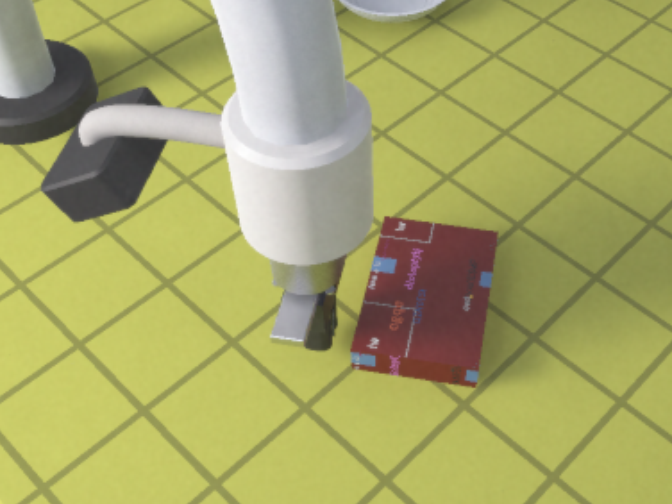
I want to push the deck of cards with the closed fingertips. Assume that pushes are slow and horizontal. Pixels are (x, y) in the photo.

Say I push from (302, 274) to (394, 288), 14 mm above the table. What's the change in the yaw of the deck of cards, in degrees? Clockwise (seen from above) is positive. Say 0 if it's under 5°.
0
